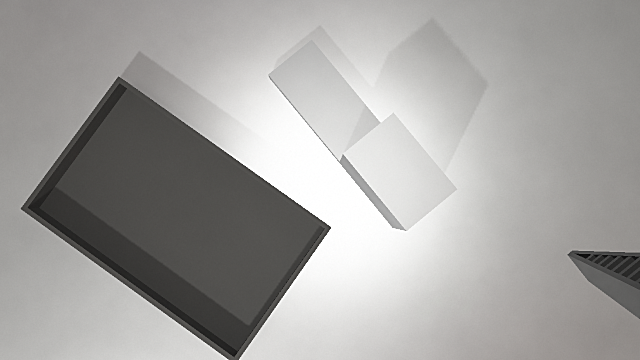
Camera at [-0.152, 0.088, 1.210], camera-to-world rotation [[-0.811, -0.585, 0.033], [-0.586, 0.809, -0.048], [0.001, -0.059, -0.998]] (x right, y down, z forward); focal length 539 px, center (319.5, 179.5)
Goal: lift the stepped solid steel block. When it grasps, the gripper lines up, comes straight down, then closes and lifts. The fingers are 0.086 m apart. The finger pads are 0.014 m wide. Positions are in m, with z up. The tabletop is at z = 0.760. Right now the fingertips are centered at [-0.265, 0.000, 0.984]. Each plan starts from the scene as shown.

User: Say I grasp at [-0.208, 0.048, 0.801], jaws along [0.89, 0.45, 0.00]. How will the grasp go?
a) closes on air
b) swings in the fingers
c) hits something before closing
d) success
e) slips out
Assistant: e

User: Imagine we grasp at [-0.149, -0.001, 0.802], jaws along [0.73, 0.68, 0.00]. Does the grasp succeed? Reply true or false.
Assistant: false
